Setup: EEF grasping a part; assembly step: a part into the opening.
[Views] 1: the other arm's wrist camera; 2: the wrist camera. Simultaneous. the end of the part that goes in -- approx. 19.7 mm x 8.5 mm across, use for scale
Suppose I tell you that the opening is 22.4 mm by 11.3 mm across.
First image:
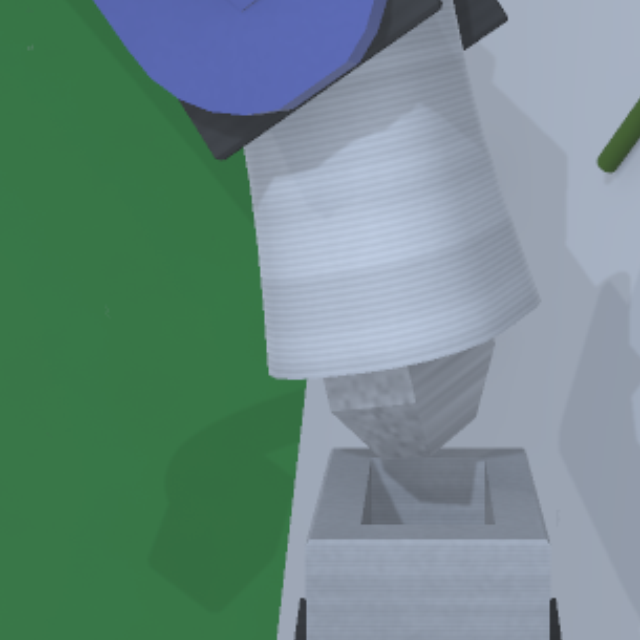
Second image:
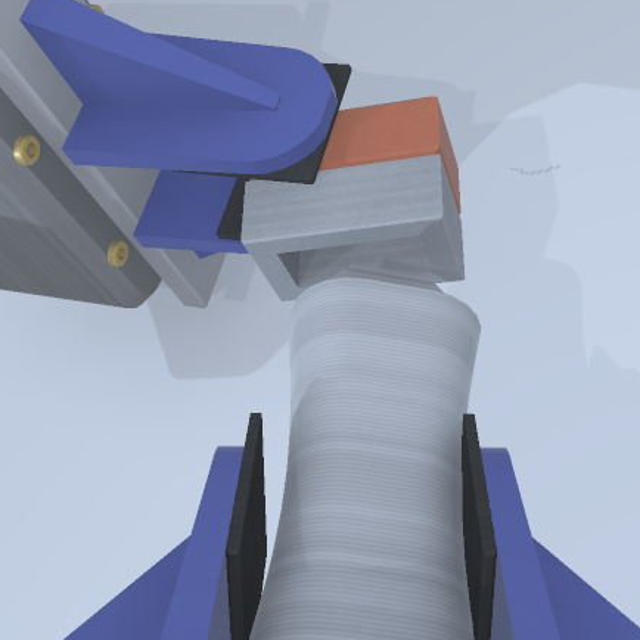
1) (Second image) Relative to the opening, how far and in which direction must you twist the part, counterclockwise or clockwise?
Twist it 23.7° counterclockwise.

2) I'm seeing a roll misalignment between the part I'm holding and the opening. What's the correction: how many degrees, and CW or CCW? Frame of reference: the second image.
23.7° CCW

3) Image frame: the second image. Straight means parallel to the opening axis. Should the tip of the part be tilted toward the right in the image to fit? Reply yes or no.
no

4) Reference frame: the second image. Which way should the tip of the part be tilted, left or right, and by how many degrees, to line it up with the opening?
Left, 3.9 degrees

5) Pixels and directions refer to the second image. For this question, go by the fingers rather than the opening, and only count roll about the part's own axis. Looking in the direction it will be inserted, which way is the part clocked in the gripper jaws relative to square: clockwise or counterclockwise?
Clockwise

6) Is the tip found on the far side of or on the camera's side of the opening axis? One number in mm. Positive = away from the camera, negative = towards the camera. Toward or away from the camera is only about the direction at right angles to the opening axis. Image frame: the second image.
-0.9

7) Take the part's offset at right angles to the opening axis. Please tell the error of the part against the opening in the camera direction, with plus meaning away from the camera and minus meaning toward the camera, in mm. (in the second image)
-0.9 mm

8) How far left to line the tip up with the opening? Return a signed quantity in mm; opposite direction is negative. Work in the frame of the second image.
4.8

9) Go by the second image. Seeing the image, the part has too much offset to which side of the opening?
The right

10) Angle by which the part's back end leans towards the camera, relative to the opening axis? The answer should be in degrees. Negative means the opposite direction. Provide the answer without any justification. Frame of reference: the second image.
11.4

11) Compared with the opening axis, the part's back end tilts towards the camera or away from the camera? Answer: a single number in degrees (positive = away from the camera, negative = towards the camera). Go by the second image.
-11.4
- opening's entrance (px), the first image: (428, 488)
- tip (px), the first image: (430, 438)
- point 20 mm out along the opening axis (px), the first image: (428, 271)
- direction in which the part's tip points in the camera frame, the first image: [0.21, 0.97, 0.14]
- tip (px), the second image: (387, 279)
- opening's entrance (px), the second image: (356, 262)
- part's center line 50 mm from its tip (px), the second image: (364, 598)
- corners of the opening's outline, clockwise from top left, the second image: (276, 253), (419, 235), (433, 271), (298, 287)
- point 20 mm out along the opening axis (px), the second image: (355, 382)
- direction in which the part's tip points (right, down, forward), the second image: [0.06, -0.71, 0.71]
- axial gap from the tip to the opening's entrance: 3.4 mm
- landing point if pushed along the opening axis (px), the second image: (387, 259)
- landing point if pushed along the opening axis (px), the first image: (430, 474)

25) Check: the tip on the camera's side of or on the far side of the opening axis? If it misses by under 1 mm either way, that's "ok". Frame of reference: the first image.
far side

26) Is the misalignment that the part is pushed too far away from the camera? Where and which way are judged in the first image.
Yes
